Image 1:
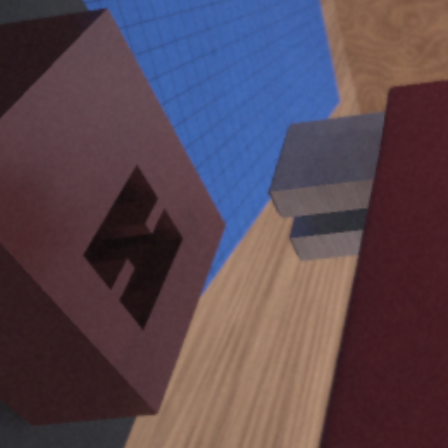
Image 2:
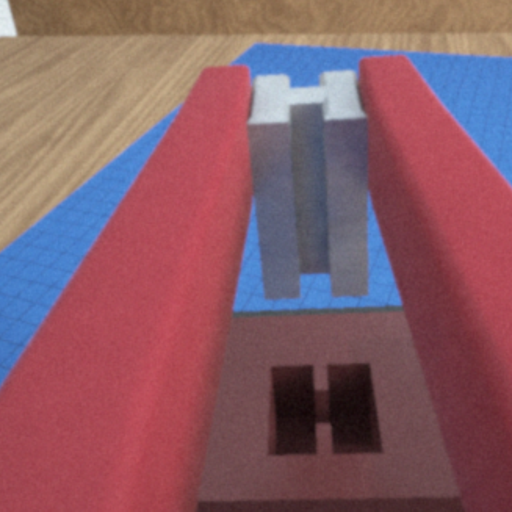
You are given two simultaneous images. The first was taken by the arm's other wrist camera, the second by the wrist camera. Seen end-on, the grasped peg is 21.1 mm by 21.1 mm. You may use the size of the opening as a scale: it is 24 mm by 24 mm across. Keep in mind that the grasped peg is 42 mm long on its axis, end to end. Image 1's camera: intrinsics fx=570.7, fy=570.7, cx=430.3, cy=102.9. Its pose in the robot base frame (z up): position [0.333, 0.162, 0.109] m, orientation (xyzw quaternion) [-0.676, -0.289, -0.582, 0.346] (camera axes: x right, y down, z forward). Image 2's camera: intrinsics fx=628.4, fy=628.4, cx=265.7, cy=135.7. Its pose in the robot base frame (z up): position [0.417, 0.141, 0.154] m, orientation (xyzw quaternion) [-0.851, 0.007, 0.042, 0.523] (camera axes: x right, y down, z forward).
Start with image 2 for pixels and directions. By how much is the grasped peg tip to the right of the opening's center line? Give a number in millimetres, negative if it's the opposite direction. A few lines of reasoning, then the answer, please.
Tip at [314, 268], opening at [322, 406]
Gap along the axis ≈ 30.6 mm
Pushed straight in, it lands at [320, 369]
Its miss has a component of 0.2 px left
Scale that way ≈ 4.31 px/mm
Offset = 0.2 / 4.31 = 0.0 mm
=> 0.0

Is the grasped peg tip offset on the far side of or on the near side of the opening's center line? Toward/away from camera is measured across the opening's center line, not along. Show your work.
Image 2: tip at [314, 268], opening at [322, 406]
Image 1: tip at [291, 191], opening at [140, 245]
Let g be the gap along the axis, d the offset away from image 2's camera, and s the offset to the right in image 2
s ≈ -0.1 mm
In image 2 it looks 27.6 mm out along the axis: 0.64 g + 0.77 d = 27.6
In image 1 it looks -7.7 mm across the axis (down is positive): -0.73 d + 0.69 s = -7.7
Solving: g = 30.5 mm, d = 10.5 mm
=> far side
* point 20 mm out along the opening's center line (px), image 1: [232, 234]
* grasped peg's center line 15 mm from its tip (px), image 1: [358, 183]
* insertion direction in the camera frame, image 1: [-0.99, 0.13, 0.08]
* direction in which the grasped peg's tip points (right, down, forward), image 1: [-0.99, 0.13, 0.08]
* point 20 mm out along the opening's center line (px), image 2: [318, 339]
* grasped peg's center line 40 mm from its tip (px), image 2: [305, 100]
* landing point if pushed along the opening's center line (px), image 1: [158, 208]
